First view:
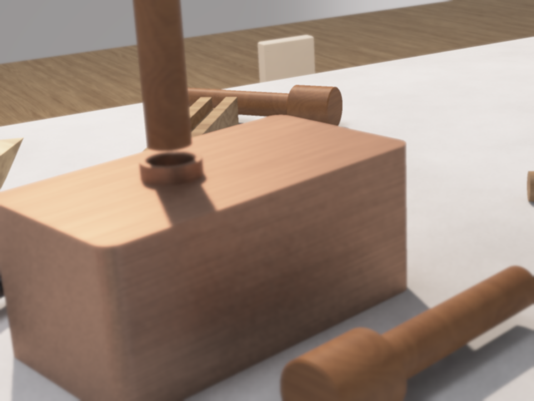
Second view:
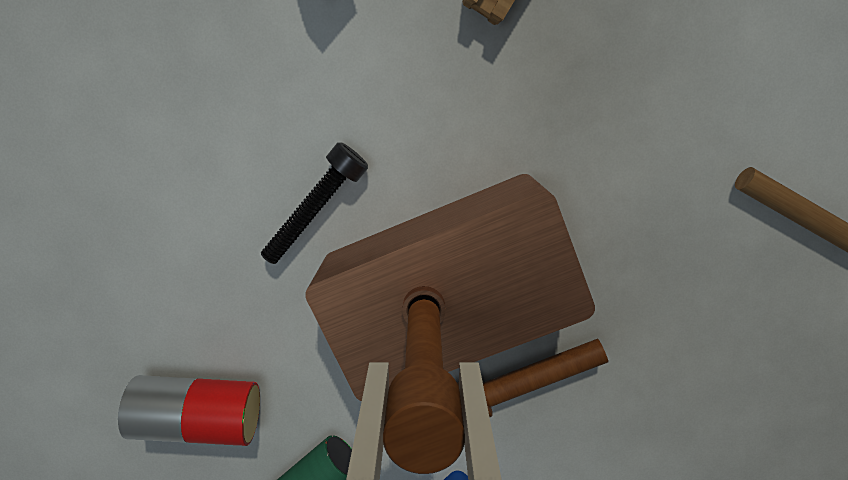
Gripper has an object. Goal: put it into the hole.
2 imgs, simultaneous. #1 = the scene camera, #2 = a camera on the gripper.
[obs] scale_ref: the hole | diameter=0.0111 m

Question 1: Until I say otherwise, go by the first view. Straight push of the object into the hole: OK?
Yes. It's lined up and straight, so push it straight in.

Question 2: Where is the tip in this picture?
(169, 144)

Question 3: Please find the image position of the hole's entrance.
(170, 158)

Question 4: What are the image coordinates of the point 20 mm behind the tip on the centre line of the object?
(161, 59)

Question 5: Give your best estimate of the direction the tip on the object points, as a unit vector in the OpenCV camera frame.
[0.05, 0.94, 0.33]

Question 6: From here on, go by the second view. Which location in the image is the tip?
(423, 314)

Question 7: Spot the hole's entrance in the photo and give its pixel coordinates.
(423, 310)

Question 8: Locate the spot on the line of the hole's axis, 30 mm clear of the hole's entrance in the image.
(423, 349)

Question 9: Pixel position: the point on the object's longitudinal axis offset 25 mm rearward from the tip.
(423, 346)

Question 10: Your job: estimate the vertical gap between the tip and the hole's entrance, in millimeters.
3.3

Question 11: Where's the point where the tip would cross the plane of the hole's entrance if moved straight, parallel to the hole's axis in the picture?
(423, 310)

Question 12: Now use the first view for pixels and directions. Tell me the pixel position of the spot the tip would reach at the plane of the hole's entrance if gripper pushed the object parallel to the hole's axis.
(170, 158)
